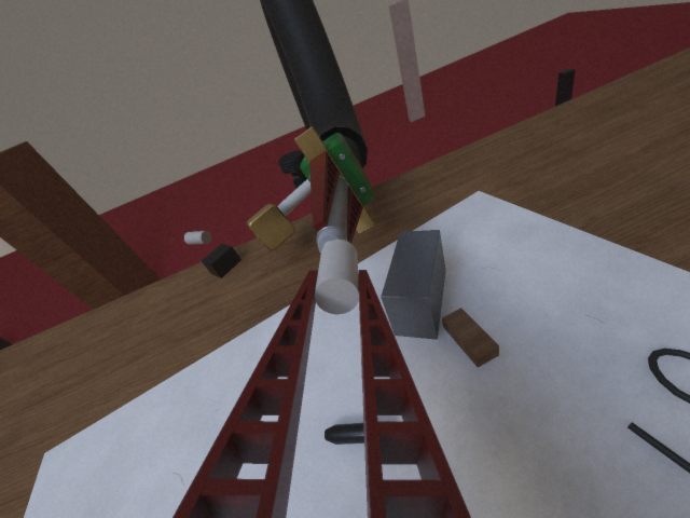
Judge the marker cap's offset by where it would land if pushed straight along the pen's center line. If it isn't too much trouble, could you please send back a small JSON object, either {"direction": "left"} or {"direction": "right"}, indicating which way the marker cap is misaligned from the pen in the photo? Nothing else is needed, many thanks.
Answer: {"direction": "right"}

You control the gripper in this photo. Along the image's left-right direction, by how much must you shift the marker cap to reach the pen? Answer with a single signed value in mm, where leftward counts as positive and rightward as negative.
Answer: +4.9 mm
